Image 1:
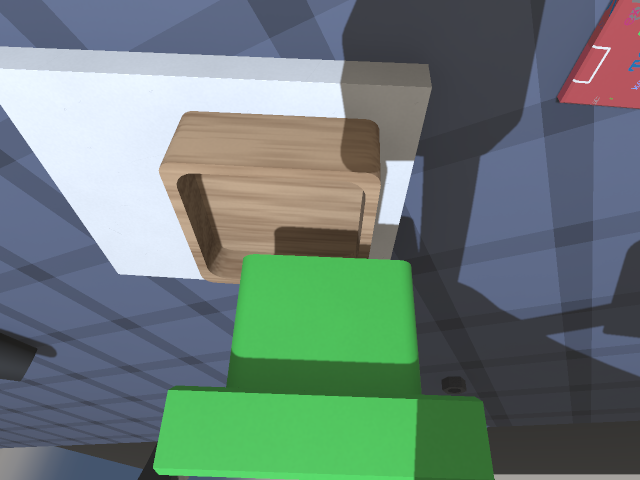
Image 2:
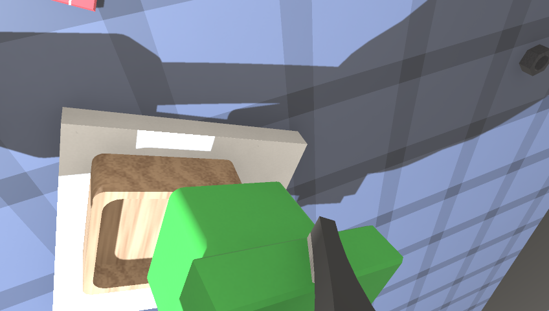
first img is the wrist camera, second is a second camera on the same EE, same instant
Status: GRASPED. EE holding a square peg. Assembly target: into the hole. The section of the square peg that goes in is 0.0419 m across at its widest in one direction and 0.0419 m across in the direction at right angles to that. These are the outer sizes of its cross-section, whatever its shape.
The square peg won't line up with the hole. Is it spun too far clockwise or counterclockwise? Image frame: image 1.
It's spun 2° too far clockwise.
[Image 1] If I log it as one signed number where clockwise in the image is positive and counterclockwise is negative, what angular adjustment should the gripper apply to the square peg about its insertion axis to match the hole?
-2°
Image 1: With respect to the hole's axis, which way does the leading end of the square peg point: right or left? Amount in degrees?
3° left
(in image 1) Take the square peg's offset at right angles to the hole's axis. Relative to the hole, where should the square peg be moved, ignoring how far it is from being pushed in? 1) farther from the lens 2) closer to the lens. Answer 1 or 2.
2
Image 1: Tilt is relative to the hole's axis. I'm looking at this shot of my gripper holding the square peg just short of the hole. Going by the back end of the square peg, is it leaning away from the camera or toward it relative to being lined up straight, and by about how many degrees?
Away from the camera, 8°
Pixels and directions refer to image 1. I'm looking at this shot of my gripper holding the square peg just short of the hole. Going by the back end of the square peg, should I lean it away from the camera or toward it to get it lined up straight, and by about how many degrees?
Toward the camera, 8°
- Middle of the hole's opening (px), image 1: (276, 237)
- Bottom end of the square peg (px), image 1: (324, 289)
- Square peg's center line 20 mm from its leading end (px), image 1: (322, 361)
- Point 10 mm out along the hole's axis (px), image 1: (271, 268)
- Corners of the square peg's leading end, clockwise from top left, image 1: (241, 253), (414, 260), (385, 316), (257, 311)
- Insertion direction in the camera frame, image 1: [0.07, -0.79, 0.61]
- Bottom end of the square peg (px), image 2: (216, 231)
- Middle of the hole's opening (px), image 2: (165, 244)
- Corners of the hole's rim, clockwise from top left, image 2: (103, 199), (240, 198), (209, 276), (91, 289)
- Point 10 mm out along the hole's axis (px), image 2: (170, 266)
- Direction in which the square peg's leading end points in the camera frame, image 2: [-0.50, -0.57, 0.65]
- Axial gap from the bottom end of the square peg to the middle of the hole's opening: 7.0 mm
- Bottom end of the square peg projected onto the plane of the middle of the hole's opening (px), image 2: (211, 216)
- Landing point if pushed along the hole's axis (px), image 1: (325, 269)
